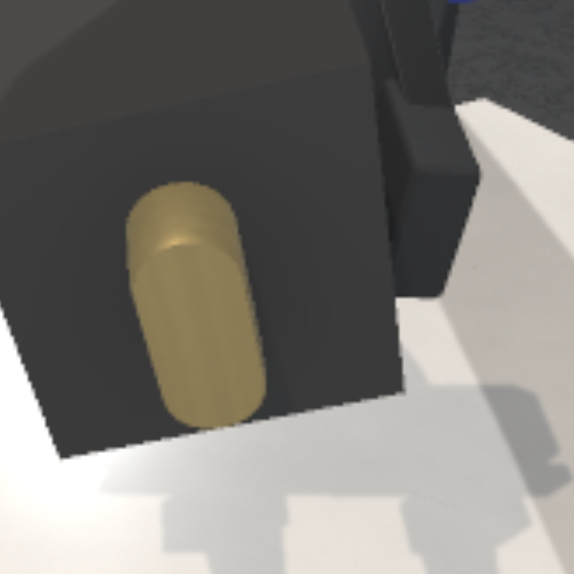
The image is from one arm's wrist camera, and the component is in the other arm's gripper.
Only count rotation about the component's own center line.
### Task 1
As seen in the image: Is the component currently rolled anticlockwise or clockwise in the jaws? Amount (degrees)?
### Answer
Anticlockwise, 18.5°
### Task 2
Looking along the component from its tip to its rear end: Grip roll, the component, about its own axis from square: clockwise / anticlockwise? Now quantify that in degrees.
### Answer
Anticlockwise, 18.5°
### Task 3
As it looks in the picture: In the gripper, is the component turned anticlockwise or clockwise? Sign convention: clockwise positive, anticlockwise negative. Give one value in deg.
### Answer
-18.5
